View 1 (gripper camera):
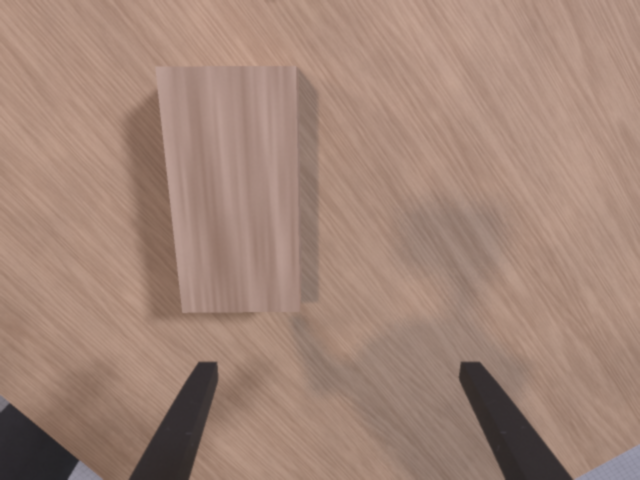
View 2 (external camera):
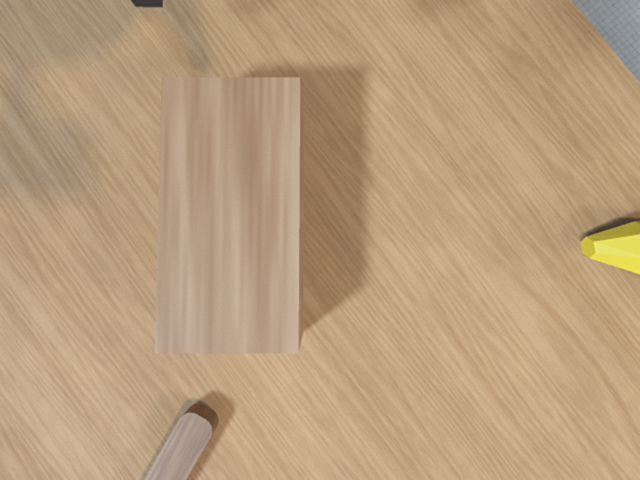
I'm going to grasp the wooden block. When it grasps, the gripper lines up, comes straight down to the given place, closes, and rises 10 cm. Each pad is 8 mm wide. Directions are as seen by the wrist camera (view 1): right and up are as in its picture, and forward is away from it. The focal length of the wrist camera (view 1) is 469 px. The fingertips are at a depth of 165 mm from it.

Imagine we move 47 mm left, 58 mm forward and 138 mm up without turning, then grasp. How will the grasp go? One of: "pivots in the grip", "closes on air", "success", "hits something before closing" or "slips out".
closes on air

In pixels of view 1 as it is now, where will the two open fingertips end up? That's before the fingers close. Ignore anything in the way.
[144, 43] and [324, 45]
